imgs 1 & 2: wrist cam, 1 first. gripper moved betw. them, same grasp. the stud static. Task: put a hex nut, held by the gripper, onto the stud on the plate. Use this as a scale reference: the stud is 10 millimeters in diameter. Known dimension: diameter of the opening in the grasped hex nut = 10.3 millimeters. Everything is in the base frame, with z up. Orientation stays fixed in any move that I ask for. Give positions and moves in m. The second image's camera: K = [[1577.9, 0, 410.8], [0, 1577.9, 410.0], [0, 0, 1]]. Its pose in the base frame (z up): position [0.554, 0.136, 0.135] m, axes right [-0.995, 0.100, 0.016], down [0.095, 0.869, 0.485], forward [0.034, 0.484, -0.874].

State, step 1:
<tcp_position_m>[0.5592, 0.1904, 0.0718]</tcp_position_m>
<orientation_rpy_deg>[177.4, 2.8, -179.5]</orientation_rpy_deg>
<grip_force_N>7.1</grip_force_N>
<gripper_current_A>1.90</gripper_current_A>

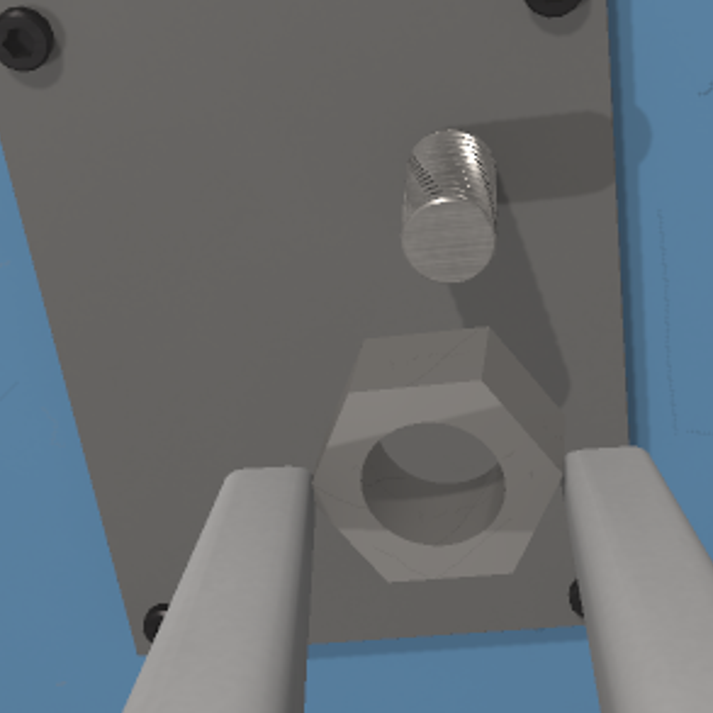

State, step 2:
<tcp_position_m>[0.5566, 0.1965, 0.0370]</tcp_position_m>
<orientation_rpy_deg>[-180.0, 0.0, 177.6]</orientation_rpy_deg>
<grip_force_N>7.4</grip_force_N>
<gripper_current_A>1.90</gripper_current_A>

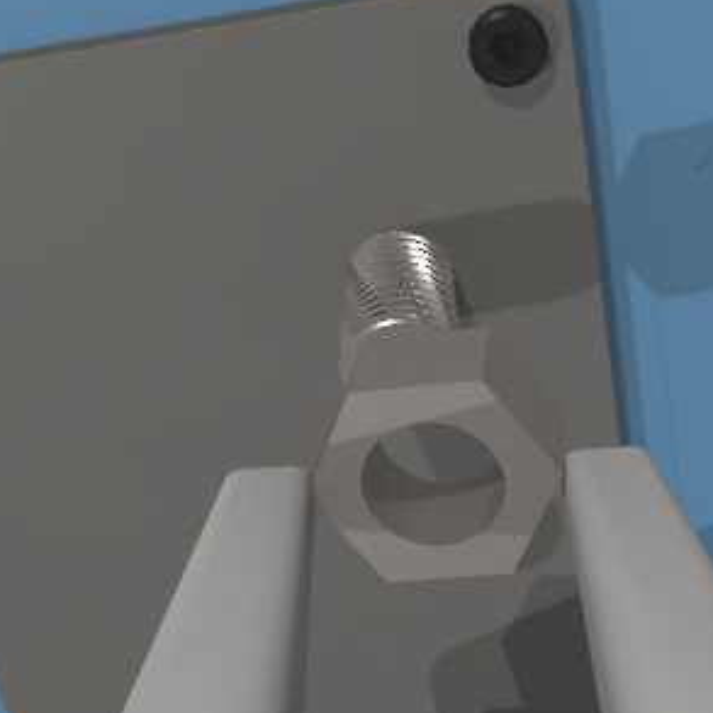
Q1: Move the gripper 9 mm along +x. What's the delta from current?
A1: [0.0090, 0.0000, 0.0000]
